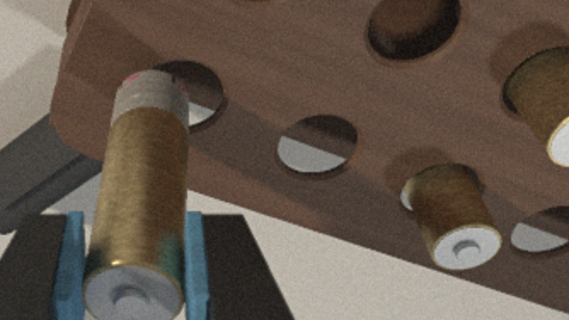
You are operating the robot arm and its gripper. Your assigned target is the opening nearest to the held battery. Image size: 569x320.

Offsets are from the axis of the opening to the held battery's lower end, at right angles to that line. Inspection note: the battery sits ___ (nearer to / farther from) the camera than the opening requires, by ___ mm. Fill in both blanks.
Nearer to, 2 mm
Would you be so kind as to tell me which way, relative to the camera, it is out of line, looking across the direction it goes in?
Toward the camera
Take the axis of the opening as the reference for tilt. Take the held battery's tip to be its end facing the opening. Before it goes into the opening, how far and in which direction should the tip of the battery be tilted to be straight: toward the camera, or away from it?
4° toward the camera
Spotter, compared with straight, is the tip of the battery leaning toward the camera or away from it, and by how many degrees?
Away from the camera, 4°
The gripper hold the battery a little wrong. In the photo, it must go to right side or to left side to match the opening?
Right side
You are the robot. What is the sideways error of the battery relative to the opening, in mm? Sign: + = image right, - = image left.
-6 mm
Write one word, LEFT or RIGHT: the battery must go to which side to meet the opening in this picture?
RIGHT
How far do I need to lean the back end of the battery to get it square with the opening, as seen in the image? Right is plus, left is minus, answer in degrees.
3°
